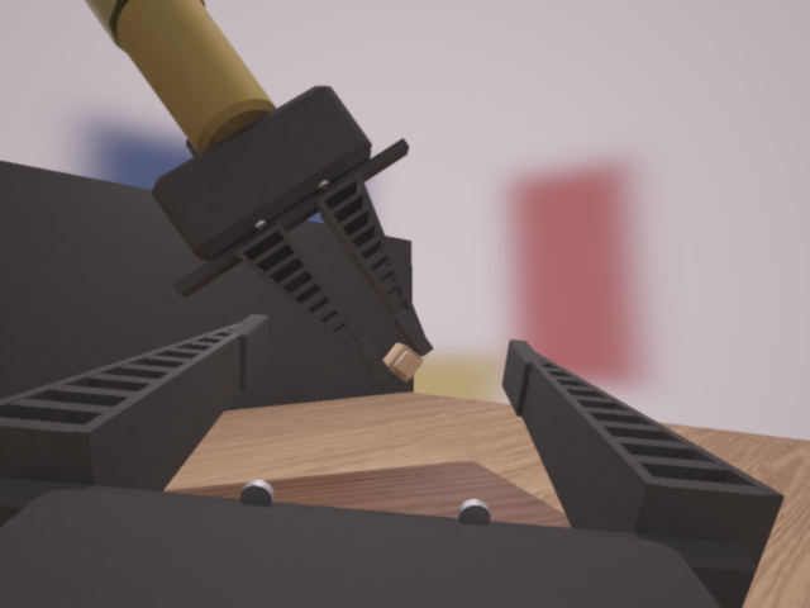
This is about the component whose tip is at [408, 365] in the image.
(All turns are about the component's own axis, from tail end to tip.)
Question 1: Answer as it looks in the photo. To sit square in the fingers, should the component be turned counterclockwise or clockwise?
clockwise
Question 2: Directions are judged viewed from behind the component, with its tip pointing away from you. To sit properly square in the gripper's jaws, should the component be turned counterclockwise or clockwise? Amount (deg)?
counterclockwise, 15 deg
